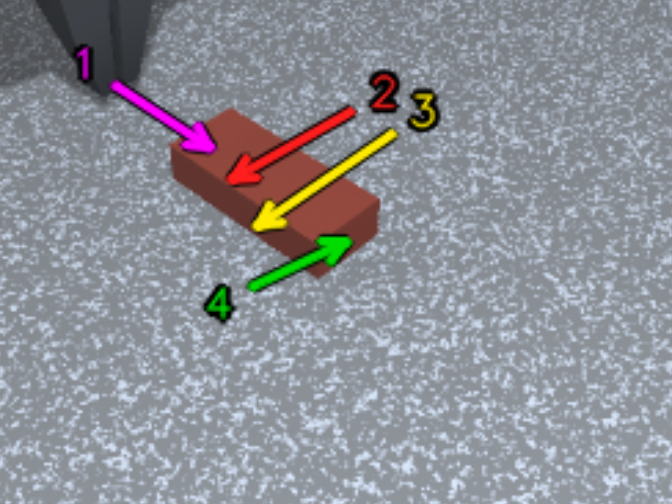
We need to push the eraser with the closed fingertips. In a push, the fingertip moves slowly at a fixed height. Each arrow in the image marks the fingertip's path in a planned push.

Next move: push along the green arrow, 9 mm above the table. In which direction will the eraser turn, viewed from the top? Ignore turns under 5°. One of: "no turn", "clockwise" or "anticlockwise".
anticlockwise
